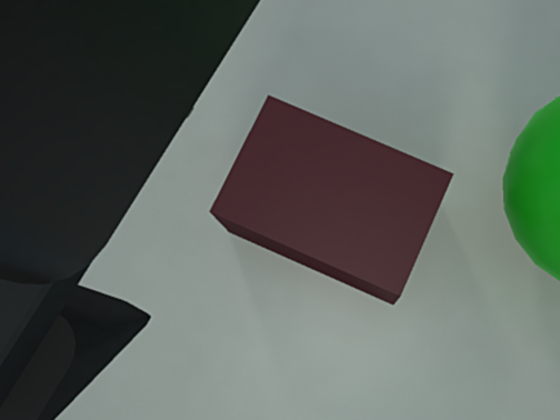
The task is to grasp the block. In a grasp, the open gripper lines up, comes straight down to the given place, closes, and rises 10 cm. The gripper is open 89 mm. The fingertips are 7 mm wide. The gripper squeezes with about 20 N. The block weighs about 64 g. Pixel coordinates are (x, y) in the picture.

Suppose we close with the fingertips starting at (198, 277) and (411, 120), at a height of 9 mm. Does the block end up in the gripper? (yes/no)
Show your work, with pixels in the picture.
Way in: clear.
The fingers overlap it by 19 mm from their tips.
Width at the pads: 52 mm
Once gripped, the pads press on it about 20° from head-on.
Weight: about 64 g
Center of mass: (333, 205), 10 mm horizontally from the middle of where it's gripped
The pads can hold that.
Answer: yes
